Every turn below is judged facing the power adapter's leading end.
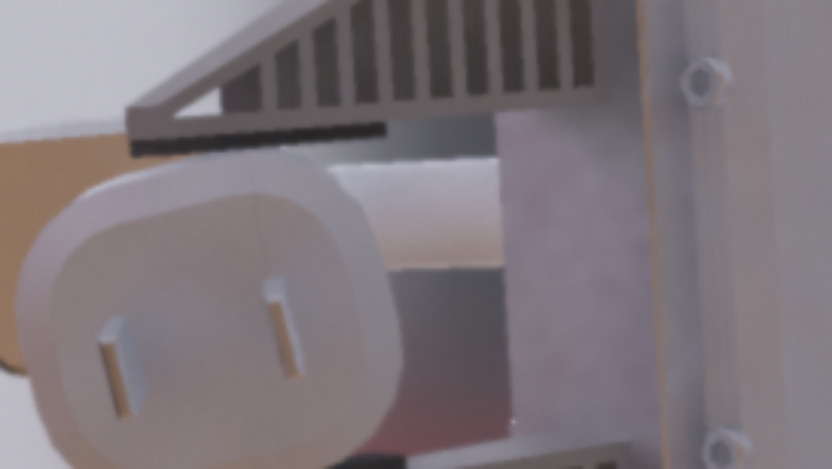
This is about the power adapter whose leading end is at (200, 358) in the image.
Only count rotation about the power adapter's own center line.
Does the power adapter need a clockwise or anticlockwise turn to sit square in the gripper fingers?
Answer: Clockwise
